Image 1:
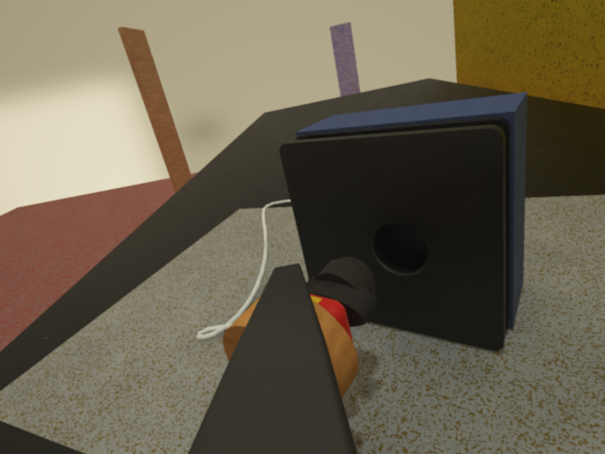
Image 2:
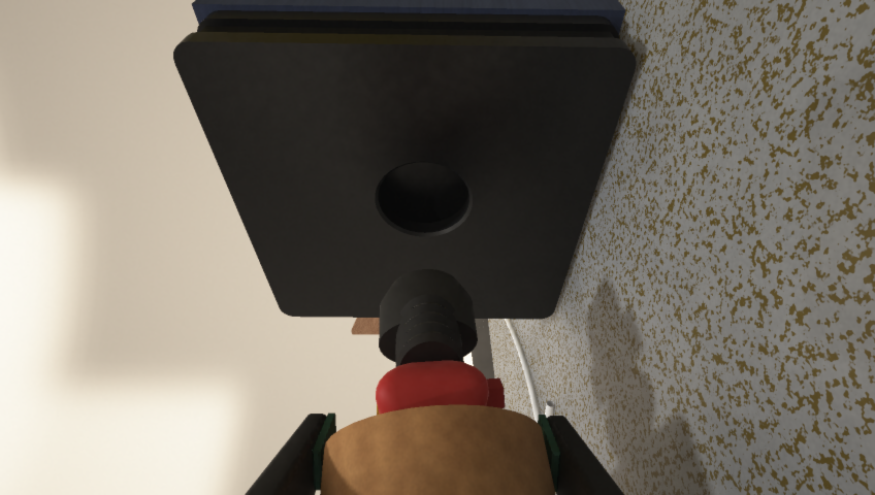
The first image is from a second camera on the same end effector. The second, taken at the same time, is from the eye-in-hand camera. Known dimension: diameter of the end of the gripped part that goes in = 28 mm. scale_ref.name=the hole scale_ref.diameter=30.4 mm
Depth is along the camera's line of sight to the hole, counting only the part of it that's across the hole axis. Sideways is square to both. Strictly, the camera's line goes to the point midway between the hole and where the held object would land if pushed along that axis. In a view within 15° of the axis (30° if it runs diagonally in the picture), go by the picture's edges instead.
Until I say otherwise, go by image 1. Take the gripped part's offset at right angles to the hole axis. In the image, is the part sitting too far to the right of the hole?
No
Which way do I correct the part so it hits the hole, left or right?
right
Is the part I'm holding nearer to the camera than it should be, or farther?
It's farther than it should be.
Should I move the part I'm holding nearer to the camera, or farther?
I should move it nearer.
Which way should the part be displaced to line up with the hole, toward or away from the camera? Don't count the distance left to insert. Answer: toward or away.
toward
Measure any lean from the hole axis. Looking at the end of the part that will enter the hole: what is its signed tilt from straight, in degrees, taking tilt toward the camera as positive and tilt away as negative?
5.2°
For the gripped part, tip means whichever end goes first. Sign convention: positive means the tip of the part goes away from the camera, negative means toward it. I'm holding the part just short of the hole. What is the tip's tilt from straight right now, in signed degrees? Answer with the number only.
-5.2
